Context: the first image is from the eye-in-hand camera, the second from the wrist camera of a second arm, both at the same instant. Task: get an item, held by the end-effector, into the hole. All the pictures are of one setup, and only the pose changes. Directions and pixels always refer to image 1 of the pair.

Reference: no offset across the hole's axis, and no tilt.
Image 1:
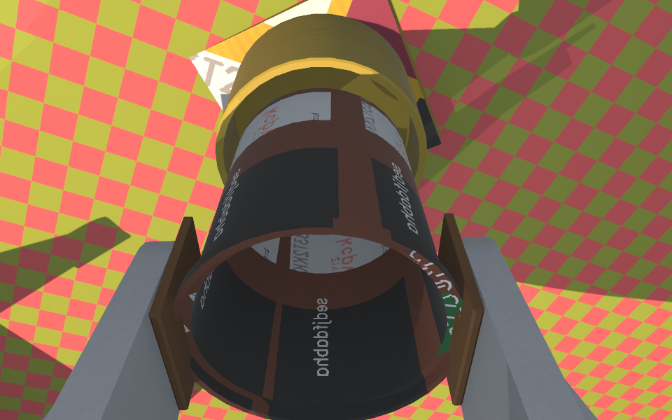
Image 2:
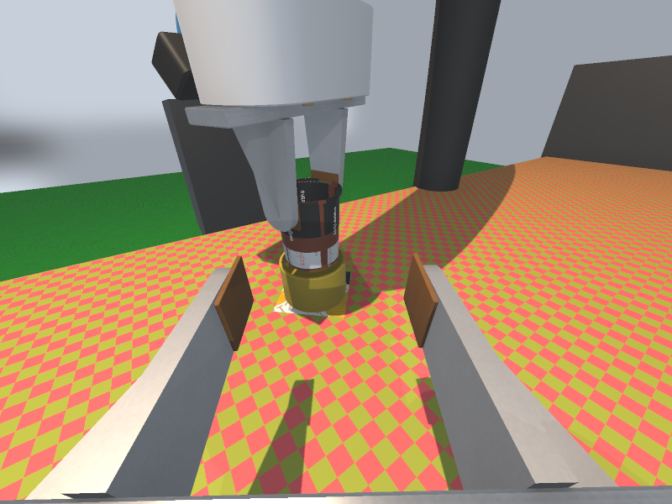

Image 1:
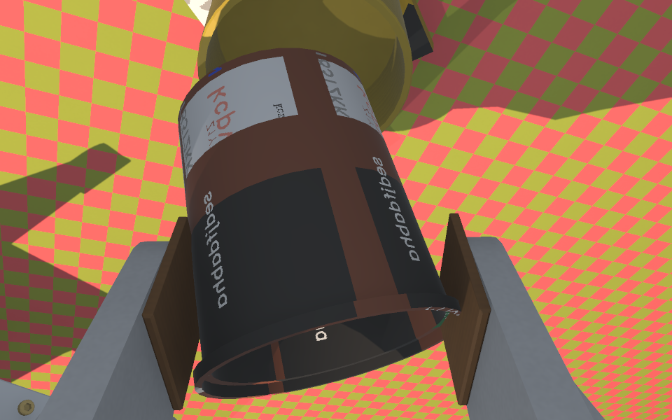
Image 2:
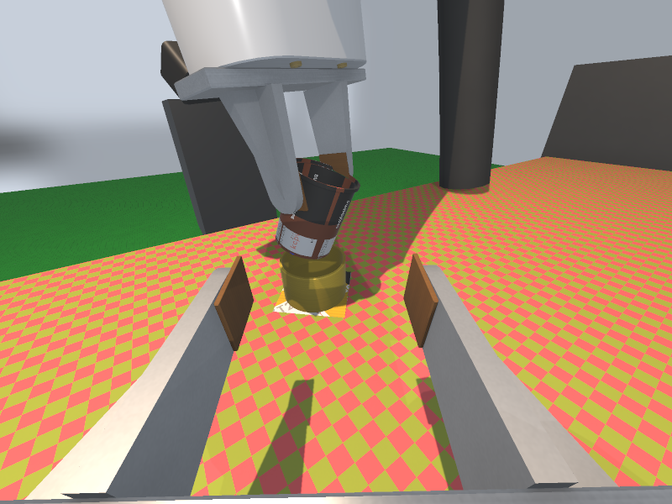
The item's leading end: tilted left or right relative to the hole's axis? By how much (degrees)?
Left, 14°
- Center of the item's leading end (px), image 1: (274, 118)
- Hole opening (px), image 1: (306, 80)

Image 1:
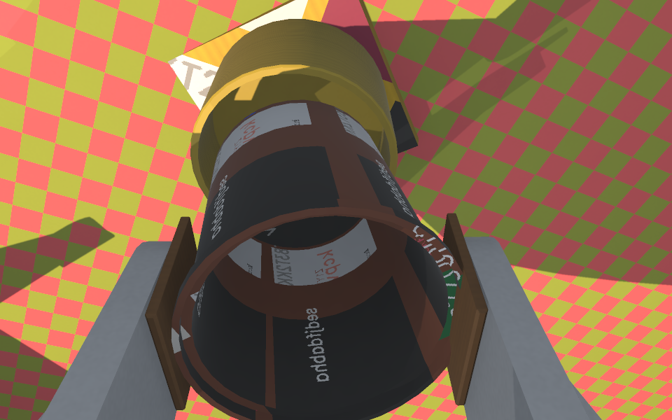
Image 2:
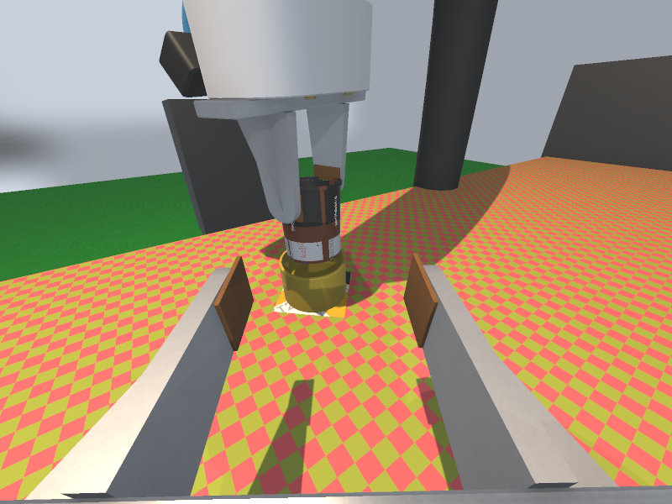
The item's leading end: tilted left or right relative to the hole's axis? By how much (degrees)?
Left, 6°
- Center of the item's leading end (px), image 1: (298, 180)
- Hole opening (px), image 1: (294, 164)

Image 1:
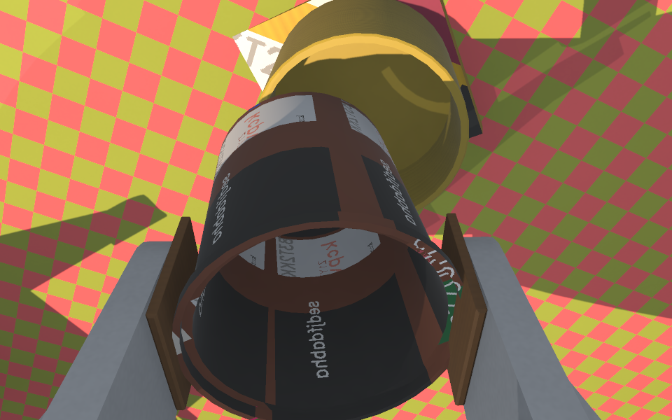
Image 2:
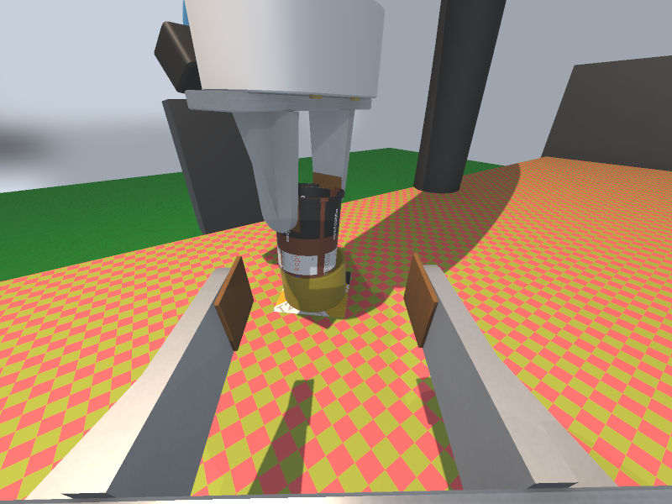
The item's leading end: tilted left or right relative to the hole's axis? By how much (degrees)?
Left, 10°
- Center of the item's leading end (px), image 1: (303, 171)
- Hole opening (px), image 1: (360, 141)

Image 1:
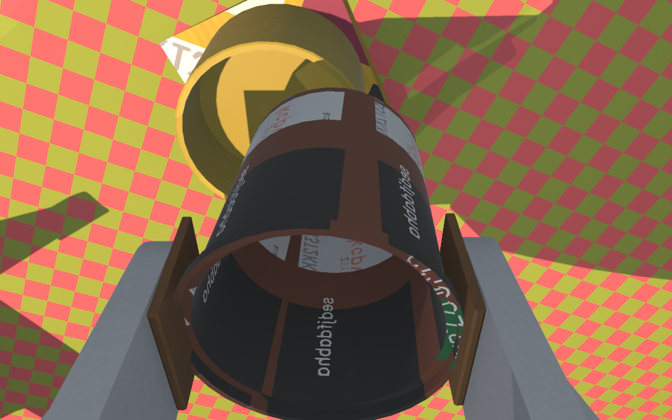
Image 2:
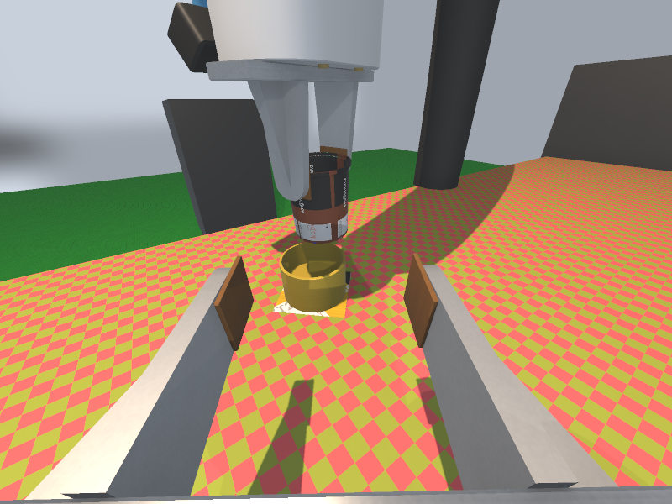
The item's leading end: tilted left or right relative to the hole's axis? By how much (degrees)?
Right, 2°
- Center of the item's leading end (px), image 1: (334, 166)
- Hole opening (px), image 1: (272, 137)

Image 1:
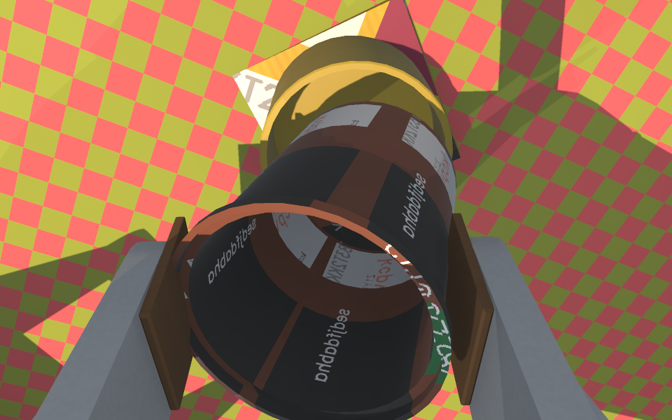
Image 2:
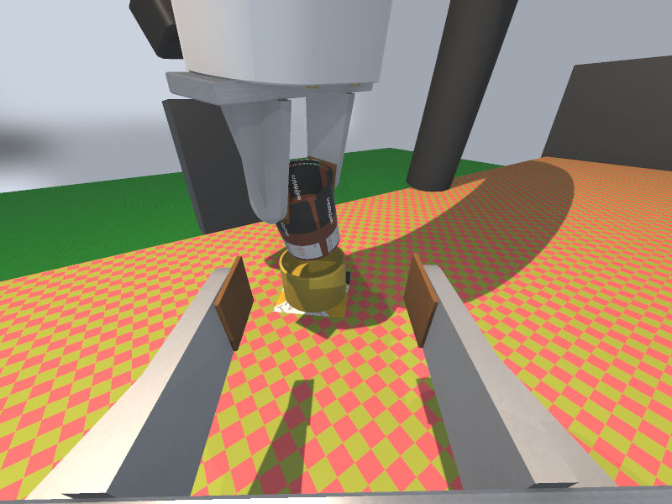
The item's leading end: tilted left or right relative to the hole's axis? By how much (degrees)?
Right, 16°
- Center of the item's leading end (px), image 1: (370, 182)
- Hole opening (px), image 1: (356, 159)
